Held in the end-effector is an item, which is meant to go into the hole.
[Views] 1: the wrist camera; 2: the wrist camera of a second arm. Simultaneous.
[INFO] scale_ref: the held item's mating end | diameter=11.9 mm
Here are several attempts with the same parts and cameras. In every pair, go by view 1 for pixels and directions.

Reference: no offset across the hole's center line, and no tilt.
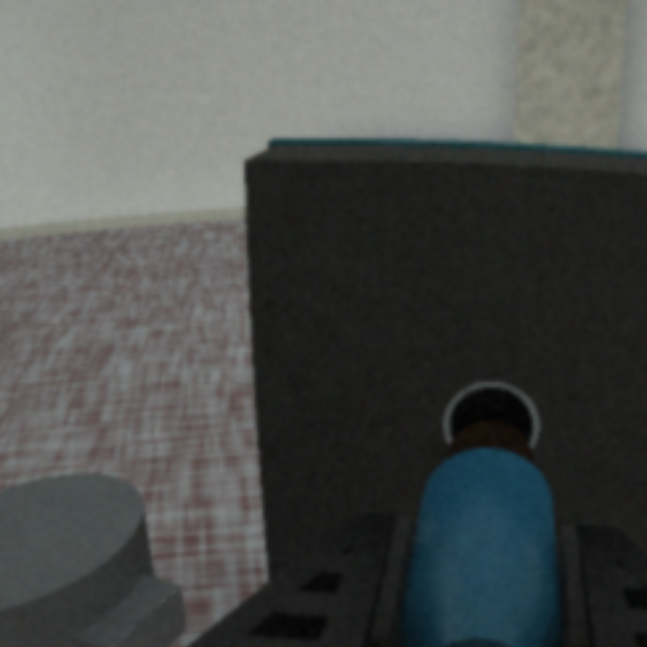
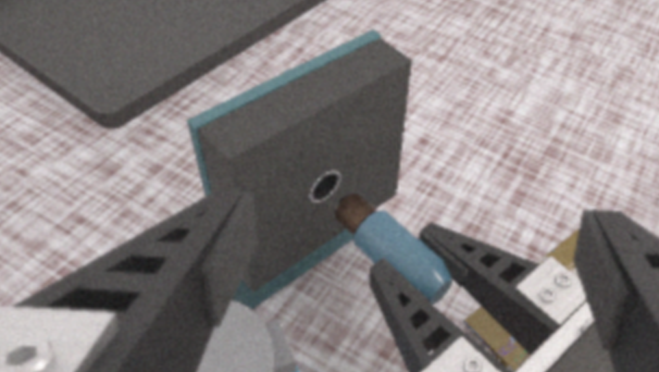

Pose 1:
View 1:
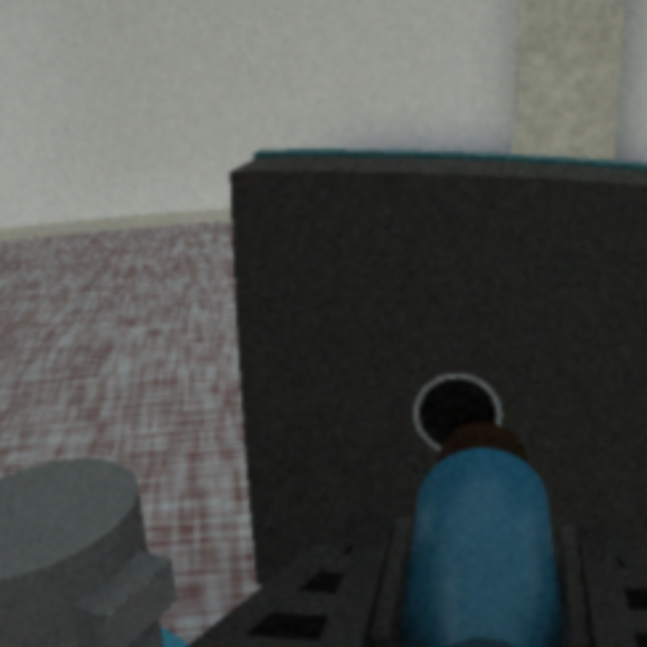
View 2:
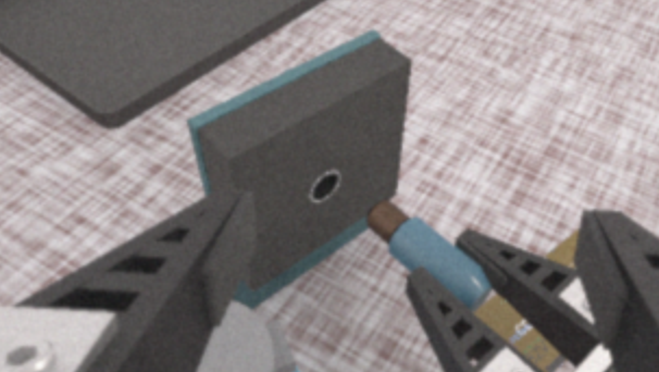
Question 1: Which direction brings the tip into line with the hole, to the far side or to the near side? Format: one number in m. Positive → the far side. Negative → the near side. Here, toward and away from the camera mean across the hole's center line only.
+0.003
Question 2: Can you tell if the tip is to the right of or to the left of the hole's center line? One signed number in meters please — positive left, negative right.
-0.004
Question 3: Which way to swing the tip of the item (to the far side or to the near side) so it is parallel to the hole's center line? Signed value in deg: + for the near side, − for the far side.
0
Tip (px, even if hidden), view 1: (482, 457)
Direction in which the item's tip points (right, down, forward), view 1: [0.02, -0.46, 0.89]
